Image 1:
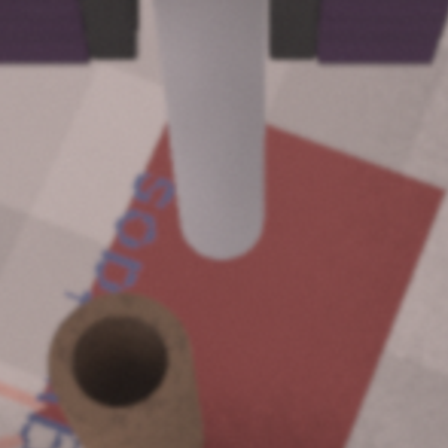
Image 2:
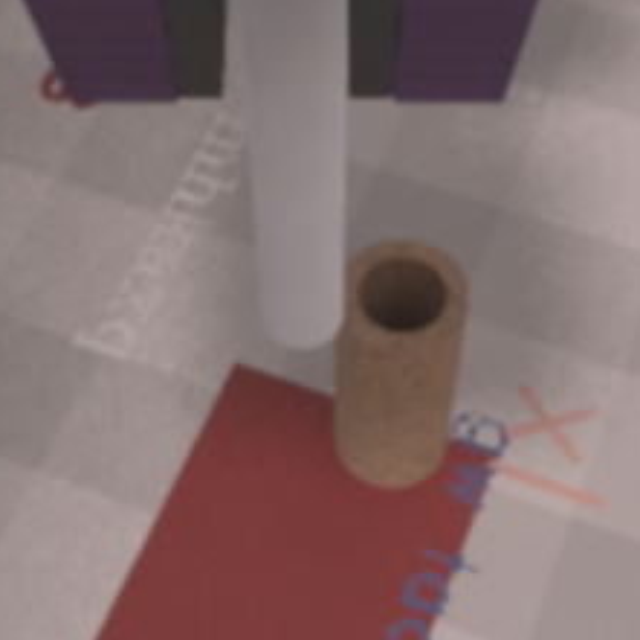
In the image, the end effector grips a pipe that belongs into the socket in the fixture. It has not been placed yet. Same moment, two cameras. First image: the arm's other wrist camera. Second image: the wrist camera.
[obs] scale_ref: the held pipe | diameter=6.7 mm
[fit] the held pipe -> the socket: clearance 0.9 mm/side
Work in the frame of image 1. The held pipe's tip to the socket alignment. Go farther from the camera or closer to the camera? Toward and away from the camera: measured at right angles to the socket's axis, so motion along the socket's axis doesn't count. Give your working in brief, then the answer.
Image 1: tip at [222, 220], socket at [119, 361]
Image 2: tip at [303, 314], socket at [402, 294]
Let g be the gap along the axis, d the offset away from image 1's camera, and s the offset to the right in image 1
s ≈ 10.6 mm
In image 1 it looks 8.5 mm out along the axis: 0.29 g + 0.95 d - 0.14 s = 8.5
In image 2 it looks -2.4 mm out along the axis: 0.55 g - 0.8 d - 0.22 s = -2.4
Solving: g = 10.5 mm, d = 7.3 mm
Answer: Closer
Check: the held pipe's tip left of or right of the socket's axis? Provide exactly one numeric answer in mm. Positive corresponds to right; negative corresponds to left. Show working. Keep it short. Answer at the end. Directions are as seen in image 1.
Tip at [222, 220], socket at [119, 361]
Gap along the axis ≈ 10.6 mm
Pushed straight in, it lands at [224, 264]
Its miss has a component of 119.6 px right
Scale that way ≈ 11.28 px/mm
Offset = 119.6 / 11.28 = 10.6 mm
Answer: 10.6
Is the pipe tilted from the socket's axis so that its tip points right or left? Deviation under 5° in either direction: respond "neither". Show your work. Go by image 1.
Tip at [222, 220]
30 mm back along its center line: [211, 39]
If it were straight, that would be at [211, 39]
The difference has a component of 0.0 px right
At about 16.05 px/mm, that's 0.0 / 16.05 = 0.0 mm
Its top leans asin(0.0 / 30) = 0° that way
Answer: neither
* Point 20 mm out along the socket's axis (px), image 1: [95, 285]
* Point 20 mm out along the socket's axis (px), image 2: [413, 159]
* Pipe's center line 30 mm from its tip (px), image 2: [294, 67]
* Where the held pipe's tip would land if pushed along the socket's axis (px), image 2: [305, 377]
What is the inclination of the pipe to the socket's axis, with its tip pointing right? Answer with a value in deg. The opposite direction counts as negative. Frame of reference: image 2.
0
